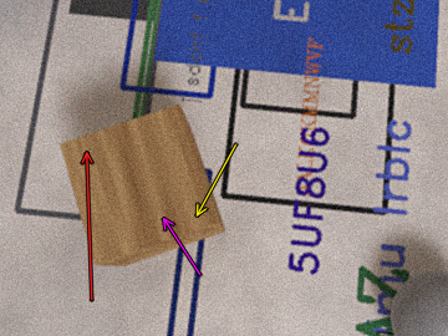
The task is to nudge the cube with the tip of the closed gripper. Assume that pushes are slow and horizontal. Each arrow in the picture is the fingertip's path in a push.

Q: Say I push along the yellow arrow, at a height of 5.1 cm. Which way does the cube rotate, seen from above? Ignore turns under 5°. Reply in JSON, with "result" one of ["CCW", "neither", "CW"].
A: {"result": "CW"}
